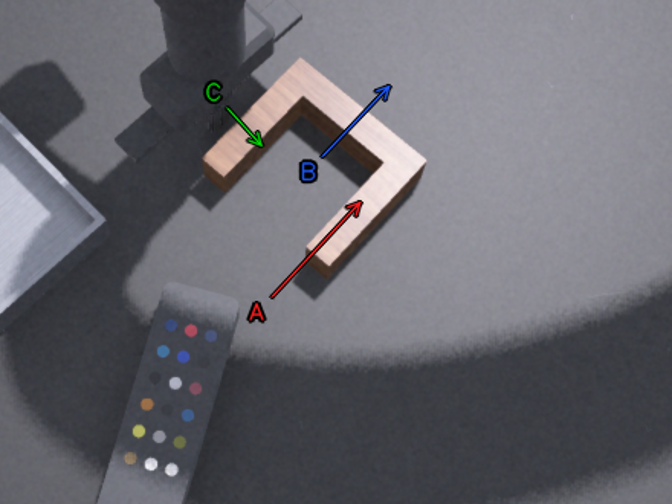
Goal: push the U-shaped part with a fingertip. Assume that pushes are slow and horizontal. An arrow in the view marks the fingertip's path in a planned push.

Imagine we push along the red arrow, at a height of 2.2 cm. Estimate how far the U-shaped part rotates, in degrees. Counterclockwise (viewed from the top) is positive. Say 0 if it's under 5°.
28
